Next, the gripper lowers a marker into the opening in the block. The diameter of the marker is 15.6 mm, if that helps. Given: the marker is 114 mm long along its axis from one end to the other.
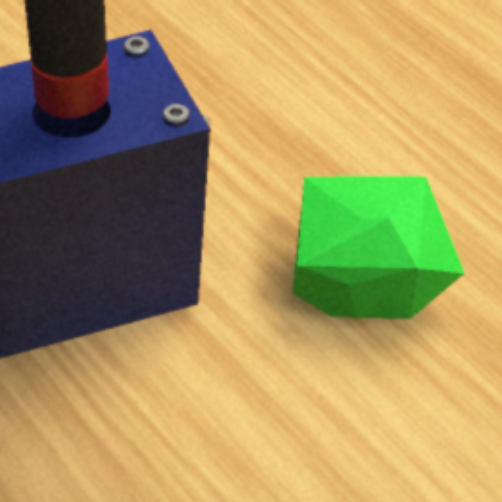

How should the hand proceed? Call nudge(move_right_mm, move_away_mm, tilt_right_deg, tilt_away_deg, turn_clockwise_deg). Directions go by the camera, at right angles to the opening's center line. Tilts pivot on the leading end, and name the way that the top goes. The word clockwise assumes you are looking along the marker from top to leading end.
nudge(-0.2, 0.2, 2, 1, 0)

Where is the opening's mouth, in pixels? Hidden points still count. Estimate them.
(71, 111)

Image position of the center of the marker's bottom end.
(71, 95)

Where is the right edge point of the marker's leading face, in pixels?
(104, 93)

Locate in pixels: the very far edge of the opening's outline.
(70, 85)

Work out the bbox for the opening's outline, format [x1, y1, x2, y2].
[32, 85, 110, 137]

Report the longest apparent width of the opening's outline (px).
79 px

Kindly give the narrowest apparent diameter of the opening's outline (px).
52 px

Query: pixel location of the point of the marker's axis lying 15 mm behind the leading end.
(67, 37)

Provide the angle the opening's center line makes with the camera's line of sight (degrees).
50 degrees

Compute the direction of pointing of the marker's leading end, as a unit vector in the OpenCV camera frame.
[0.10, 0.58, 0.81]

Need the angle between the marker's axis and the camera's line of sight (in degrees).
50 degrees

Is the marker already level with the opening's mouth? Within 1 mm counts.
No

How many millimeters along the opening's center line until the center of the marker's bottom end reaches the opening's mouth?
4 mm

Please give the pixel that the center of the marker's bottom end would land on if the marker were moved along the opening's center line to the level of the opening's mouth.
(72, 112)

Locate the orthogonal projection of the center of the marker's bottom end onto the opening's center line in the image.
(70, 95)
